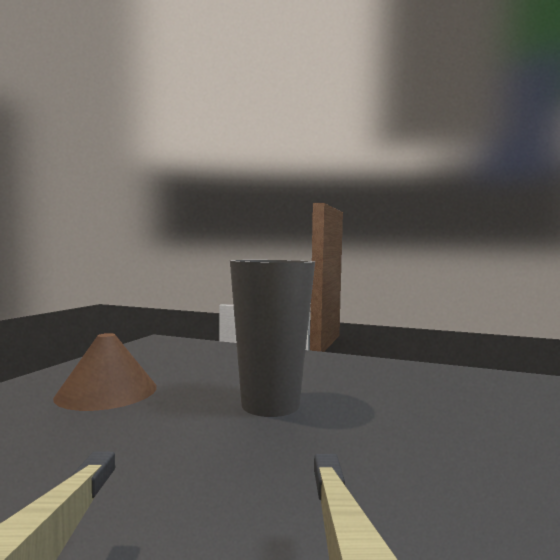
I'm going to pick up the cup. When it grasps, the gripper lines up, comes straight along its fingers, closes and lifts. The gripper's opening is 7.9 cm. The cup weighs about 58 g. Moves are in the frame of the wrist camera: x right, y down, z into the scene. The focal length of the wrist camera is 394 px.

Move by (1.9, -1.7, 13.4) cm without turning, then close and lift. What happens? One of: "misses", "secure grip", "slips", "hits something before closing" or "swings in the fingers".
secure grip
